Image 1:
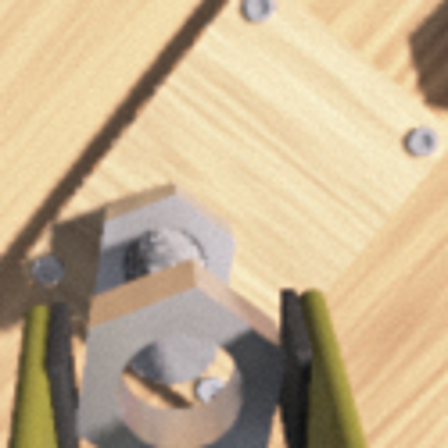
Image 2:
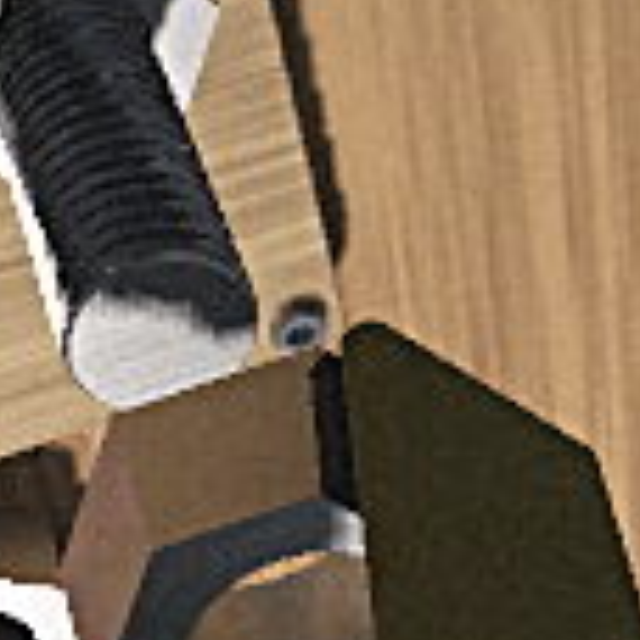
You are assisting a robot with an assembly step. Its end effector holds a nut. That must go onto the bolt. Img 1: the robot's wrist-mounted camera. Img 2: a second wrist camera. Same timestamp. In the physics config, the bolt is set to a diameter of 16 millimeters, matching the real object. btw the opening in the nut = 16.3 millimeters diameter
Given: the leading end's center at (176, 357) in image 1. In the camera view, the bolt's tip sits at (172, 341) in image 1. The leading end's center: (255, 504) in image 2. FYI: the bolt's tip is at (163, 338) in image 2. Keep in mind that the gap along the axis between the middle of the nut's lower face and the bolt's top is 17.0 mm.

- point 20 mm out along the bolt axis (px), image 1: (176, 390)
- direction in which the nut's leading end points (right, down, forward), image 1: [0.05, -0.28, 0.96]
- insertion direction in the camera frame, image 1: [0.04, -0.28, 0.96]
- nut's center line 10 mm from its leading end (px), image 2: (291, 602)
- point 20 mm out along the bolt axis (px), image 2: (224, 514)
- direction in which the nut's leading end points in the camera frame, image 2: [-0.20, -0.63, 0.75]
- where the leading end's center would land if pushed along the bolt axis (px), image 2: (201, 357)
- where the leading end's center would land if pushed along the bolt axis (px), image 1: (172, 318)
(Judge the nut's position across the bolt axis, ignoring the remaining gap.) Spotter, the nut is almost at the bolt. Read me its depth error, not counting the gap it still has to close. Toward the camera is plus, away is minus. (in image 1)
+4 mm
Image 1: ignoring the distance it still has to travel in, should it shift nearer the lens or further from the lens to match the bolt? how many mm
further from the lens, 4 mm
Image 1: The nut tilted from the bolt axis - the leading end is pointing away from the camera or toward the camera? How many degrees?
0°
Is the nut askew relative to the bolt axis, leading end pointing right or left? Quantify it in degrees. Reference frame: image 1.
0°
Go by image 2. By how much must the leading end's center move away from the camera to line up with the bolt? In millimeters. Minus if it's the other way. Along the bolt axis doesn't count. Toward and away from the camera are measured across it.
-3
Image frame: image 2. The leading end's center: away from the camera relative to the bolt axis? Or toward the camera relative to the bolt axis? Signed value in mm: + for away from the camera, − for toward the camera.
3
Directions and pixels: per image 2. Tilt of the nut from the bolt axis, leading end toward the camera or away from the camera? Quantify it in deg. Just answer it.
0°
